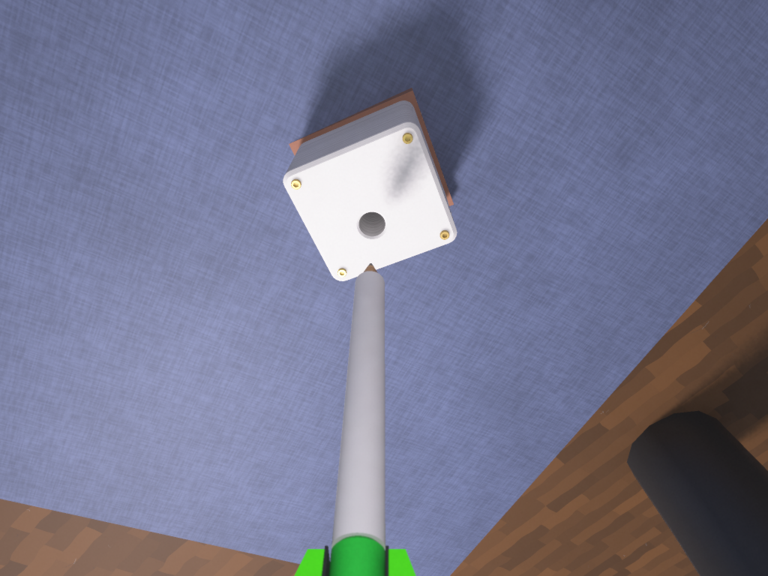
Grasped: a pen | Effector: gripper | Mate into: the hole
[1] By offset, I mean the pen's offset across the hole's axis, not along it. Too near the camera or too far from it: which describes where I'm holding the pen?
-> Too far from it.
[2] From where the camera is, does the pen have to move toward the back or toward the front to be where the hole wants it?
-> front
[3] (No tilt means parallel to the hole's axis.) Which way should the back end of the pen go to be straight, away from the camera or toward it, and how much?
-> Toward the camera, 2 degrees.
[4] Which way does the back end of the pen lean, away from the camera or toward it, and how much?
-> Away from the camera, 2 degrees.
